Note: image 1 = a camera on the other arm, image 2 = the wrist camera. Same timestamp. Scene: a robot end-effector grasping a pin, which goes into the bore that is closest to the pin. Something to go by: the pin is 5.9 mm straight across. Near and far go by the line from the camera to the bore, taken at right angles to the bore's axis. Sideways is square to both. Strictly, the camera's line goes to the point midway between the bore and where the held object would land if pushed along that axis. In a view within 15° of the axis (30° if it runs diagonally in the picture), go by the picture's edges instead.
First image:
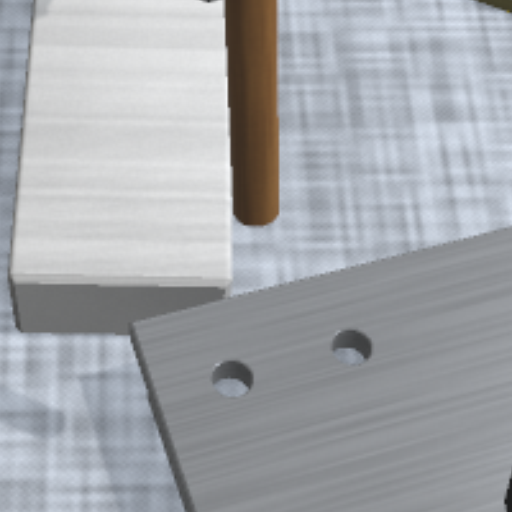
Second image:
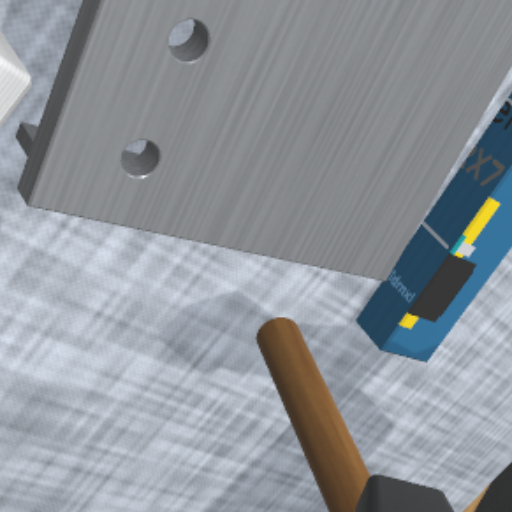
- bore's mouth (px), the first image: (232, 378)
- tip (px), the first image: (256, 210)
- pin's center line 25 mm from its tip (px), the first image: (252, 53)
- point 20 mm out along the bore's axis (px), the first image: (239, 312)
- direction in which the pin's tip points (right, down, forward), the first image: [0.04, 0.67, 0.74]
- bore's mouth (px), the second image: (140, 159)
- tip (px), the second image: (277, 335)
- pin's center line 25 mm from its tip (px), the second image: (335, 462)
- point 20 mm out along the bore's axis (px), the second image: (189, 224)
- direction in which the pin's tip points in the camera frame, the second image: [-0.34, -0.65, 0.68]
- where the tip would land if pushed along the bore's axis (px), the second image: (148, 161)
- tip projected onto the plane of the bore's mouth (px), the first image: (234, 385)
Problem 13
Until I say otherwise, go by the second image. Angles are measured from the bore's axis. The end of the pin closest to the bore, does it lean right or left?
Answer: It leans right.
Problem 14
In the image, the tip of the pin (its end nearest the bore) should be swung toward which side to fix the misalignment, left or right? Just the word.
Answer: left
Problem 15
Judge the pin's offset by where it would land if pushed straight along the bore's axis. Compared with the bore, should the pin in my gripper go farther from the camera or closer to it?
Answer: It should go closer to the camera.
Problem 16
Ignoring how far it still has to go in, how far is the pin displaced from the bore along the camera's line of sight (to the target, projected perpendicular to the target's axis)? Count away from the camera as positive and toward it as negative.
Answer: +1 mm
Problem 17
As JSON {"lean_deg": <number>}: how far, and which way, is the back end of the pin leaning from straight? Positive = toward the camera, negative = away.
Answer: {"lean_deg": 9}
